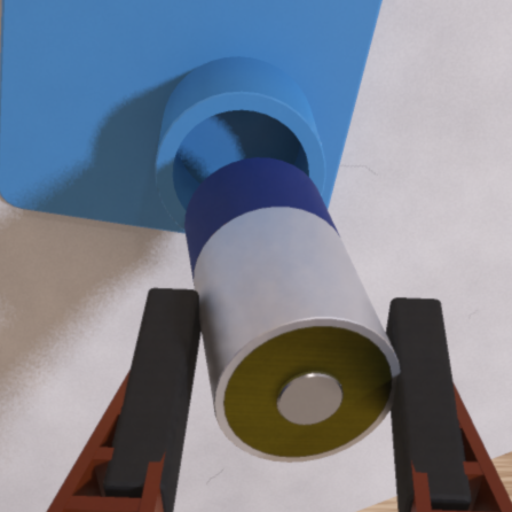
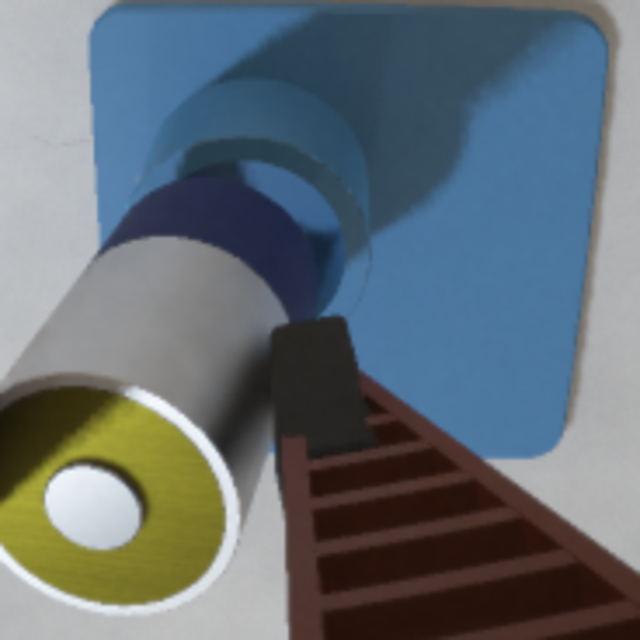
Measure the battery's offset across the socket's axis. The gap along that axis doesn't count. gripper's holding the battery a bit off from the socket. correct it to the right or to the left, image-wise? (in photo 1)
to the left
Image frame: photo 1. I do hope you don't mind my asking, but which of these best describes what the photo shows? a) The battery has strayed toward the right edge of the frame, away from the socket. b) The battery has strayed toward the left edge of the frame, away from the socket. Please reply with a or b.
a
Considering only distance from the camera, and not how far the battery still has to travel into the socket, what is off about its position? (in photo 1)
It is too far from the camera
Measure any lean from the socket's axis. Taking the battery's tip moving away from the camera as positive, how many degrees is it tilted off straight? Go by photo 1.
-4°
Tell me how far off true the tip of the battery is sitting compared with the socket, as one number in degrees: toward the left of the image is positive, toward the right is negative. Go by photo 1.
6°
